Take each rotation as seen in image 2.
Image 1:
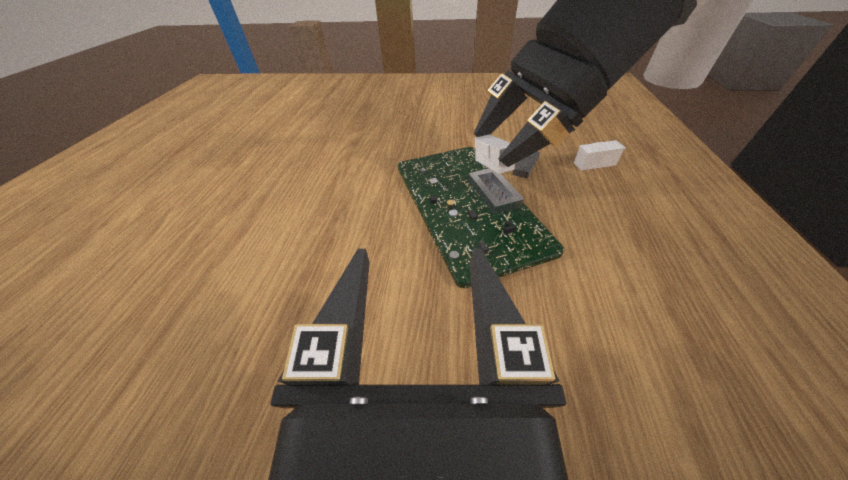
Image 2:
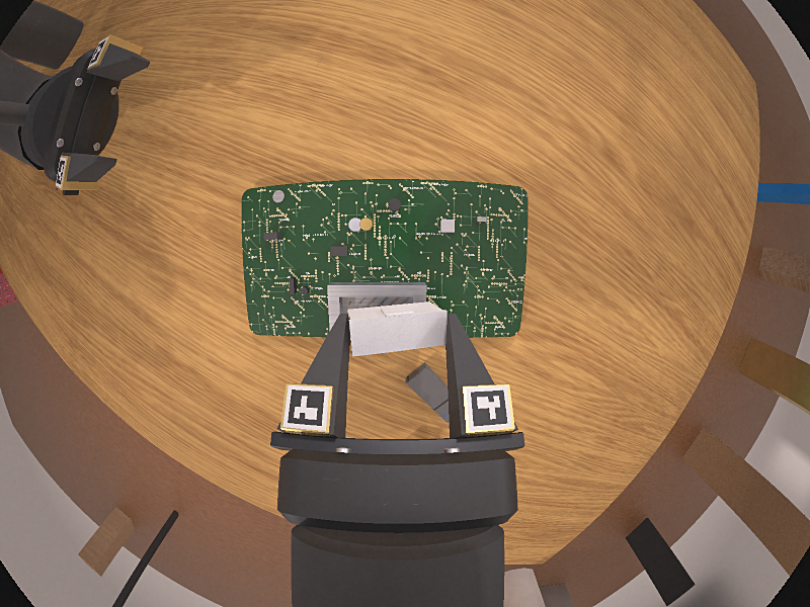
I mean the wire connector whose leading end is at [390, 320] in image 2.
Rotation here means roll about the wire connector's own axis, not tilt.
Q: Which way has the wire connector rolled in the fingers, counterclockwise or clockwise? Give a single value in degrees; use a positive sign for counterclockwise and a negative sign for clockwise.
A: 3
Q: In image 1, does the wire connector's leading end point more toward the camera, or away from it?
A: Away
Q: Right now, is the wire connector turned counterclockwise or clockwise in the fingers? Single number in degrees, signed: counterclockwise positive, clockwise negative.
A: 3
